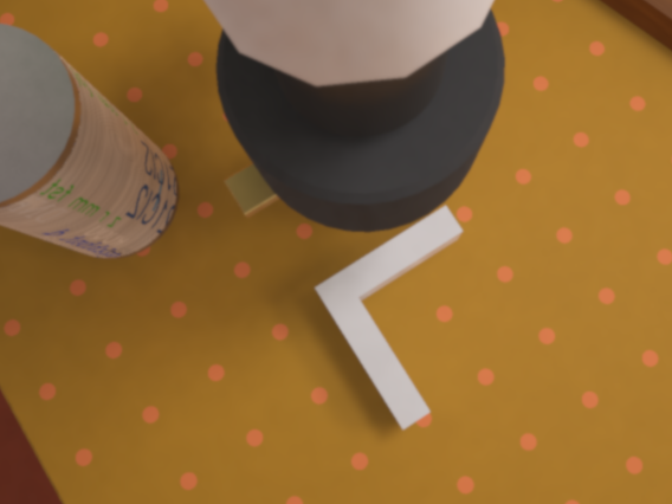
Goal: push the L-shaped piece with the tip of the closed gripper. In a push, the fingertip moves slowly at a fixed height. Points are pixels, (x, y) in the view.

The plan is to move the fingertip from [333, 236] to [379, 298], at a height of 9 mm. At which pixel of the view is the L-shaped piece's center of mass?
[385, 307]

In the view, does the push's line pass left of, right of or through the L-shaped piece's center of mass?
Through it

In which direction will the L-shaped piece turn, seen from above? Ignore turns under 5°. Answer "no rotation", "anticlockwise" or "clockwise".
no rotation
